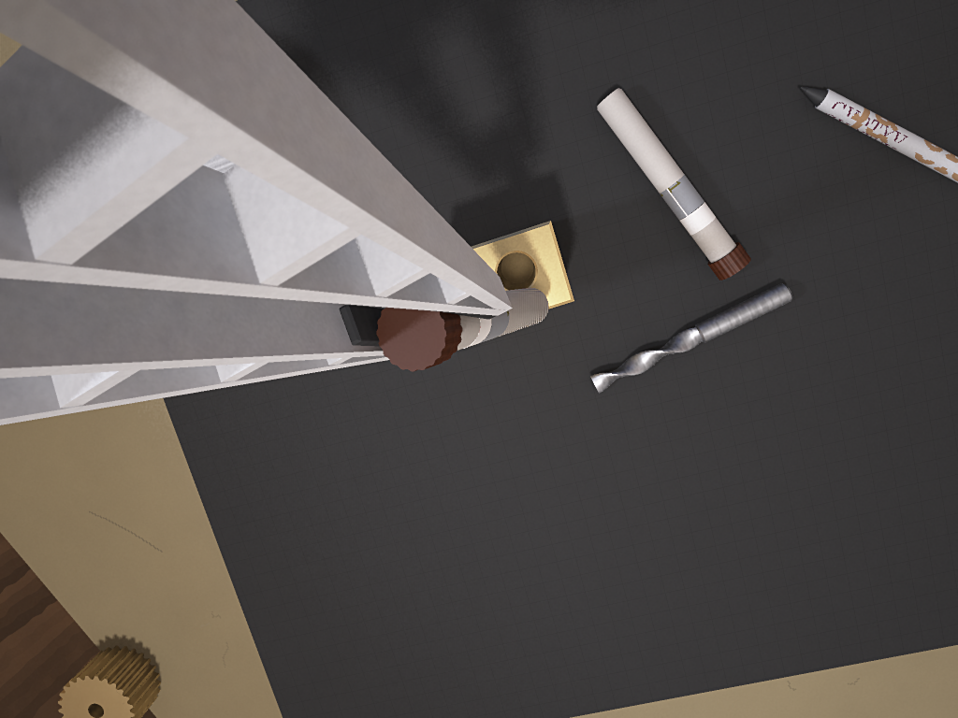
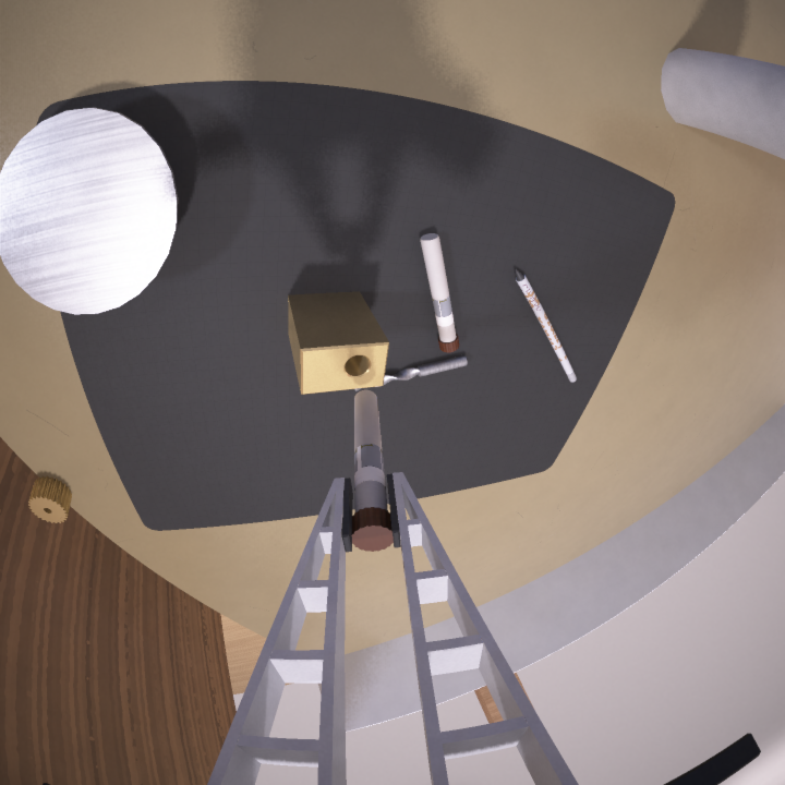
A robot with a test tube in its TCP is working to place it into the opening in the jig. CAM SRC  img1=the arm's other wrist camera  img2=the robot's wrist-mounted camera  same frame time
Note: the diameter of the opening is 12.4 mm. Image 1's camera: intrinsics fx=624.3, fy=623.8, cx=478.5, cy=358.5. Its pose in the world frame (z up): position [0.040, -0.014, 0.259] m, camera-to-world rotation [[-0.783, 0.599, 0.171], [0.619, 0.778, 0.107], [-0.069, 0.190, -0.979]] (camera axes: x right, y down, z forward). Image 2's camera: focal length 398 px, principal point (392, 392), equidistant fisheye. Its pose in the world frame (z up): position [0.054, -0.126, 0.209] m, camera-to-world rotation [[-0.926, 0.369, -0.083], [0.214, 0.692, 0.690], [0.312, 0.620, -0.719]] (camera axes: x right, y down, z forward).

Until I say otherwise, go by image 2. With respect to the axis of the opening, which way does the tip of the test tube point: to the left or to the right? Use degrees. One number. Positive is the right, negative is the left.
+11
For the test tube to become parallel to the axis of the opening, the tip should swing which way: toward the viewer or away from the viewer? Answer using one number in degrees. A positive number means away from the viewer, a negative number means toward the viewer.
-12
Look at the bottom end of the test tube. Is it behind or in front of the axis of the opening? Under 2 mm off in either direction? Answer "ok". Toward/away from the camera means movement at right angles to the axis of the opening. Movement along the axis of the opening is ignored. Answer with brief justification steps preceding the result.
Tip at (365, 398), opening at (357, 366)
Gap along the axis ≈ 12.1 mm
Pushed straight in, it lands at (359, 383)
Its miss has a component of 16.2 px away from the viewer
Scale that way ≈ 1.57 px/mm
Offset = 16.2 / 1.57 = 10.3 mm
Answer: Behind
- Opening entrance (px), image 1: (516, 272)
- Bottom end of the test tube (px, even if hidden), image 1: (531, 306)
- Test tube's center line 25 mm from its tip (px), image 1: (506, 311)
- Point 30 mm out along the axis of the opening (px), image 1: (515, 278)
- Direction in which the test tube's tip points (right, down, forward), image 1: [0.34, -0.14, 0.93]
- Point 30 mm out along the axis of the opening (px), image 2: (375, 407)
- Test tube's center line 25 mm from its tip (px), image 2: (367, 430)
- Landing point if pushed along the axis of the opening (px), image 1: (531, 302)
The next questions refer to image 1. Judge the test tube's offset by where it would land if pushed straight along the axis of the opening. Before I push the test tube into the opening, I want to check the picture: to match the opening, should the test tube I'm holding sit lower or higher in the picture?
higher
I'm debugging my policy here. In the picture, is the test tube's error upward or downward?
Downward
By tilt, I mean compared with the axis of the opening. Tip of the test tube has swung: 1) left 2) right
2
